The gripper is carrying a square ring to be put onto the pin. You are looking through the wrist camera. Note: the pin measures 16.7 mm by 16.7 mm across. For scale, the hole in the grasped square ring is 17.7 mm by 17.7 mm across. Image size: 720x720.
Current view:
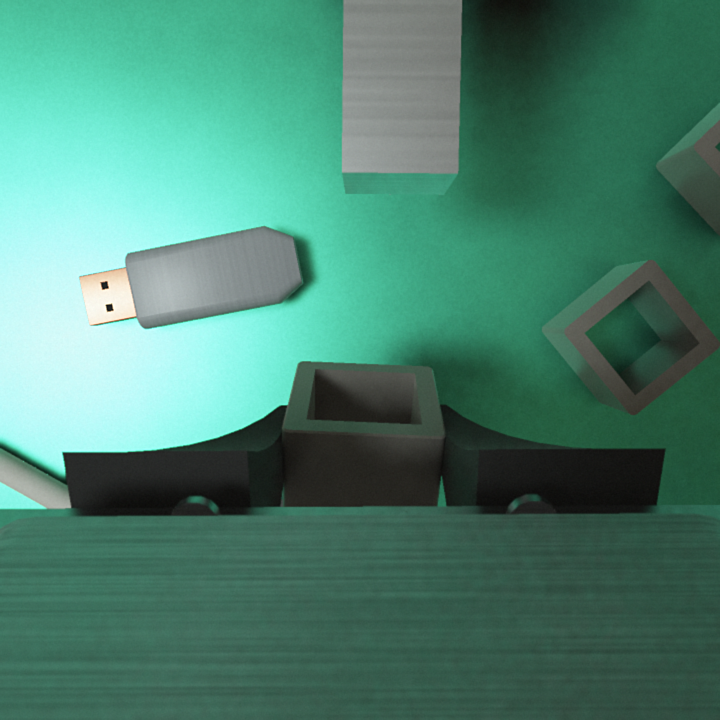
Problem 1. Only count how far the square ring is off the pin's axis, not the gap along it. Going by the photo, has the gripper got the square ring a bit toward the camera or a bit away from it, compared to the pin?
A bit away from the camera, 2.7 mm.
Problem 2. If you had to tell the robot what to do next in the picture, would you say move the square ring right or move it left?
I'd say move it right.
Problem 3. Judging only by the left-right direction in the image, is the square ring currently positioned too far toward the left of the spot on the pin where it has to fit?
Yes
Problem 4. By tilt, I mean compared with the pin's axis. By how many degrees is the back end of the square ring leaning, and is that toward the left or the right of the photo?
2.4°, toward the left.
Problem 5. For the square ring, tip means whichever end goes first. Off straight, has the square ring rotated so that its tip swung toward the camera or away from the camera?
Toward the camera
